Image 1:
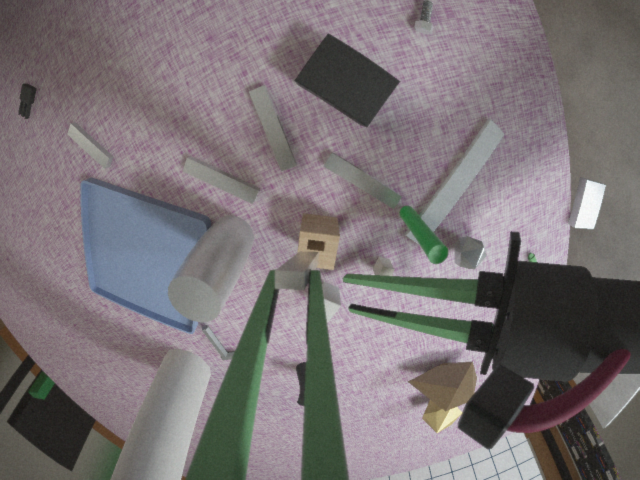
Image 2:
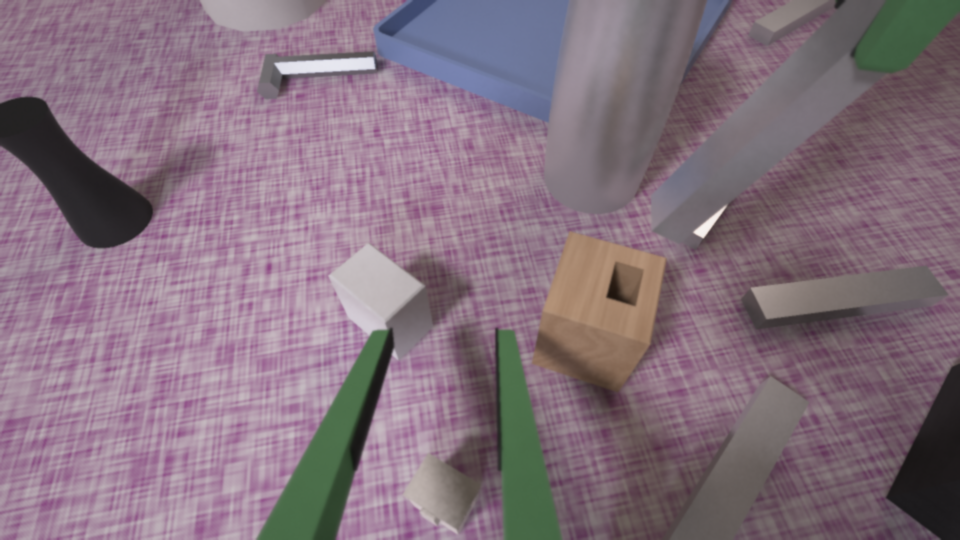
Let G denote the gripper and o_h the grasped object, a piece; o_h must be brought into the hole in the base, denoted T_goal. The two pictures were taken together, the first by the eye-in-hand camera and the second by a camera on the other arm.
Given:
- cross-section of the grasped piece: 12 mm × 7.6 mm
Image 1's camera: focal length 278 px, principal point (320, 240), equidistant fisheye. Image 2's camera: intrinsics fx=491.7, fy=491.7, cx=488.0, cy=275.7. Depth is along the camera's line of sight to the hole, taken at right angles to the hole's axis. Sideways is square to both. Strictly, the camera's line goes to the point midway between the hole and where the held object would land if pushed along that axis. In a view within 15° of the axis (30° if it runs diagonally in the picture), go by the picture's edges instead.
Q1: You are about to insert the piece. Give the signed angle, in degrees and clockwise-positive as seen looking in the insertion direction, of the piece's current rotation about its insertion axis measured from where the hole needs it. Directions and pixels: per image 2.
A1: -8°

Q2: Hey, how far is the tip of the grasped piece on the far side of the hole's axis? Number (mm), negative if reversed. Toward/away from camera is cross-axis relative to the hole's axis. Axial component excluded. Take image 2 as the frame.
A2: 5.0

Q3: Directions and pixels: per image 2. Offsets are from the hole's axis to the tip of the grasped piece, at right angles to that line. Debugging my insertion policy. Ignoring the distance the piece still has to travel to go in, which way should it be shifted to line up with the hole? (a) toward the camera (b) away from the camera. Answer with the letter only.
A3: a

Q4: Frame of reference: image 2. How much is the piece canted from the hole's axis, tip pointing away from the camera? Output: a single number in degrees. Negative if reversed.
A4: -11

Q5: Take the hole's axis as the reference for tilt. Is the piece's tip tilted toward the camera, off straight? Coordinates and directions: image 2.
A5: Yes.

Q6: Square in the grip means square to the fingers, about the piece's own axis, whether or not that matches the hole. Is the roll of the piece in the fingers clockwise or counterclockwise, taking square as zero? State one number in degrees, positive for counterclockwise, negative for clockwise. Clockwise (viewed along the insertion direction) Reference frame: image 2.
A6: -1

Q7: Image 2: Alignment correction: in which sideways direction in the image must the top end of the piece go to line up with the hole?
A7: Left

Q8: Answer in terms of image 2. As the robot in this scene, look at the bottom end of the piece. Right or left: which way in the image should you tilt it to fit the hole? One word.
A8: right

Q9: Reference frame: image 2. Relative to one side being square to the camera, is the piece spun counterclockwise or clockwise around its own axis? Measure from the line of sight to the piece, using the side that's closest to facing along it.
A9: counterclockwise
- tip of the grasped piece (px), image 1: (309, 257)
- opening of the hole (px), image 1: (316, 245)
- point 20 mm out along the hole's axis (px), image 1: (315, 259)
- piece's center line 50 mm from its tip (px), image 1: (295, 273)
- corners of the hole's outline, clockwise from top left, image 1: (308, 239), (325, 241), (324, 251), (306, 249)
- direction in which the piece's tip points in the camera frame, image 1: [0.08, -0.08, 0.99]
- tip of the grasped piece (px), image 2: (664, 219)
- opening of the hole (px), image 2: (625, 283)
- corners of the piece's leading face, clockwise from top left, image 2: (651, 195), (677, 207), (679, 244), (651, 231)
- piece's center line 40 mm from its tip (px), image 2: (817, 80)
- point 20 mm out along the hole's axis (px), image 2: (645, 238)
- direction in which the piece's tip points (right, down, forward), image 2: [-0.38, 0.51, 0.77]
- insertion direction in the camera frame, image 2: [-0.01, 0.54, 0.84]
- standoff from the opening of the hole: 23.1 mm
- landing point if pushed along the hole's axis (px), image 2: (638, 273)
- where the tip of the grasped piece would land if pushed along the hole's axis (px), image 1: (310, 241)

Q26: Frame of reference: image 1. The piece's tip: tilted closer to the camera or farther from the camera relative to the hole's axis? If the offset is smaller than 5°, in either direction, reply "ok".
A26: farther

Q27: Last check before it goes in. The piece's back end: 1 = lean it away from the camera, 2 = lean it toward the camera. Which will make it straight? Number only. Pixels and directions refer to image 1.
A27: 1
